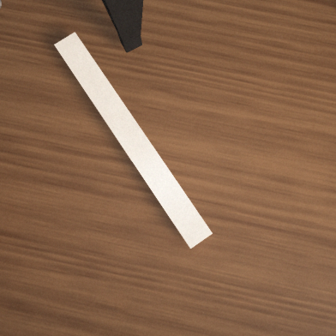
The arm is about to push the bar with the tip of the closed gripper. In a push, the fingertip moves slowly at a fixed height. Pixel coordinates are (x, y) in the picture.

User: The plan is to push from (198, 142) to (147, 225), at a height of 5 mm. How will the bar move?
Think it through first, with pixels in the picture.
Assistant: In the picture, it goes mostly down.
The center of mass is at (131, 137).
The push's line passes right of the center of mass.
Pushing down, right of the center of mass, turns it clockwise.
Answer: It slides, and turns clockwise by about 25° (seen from above).
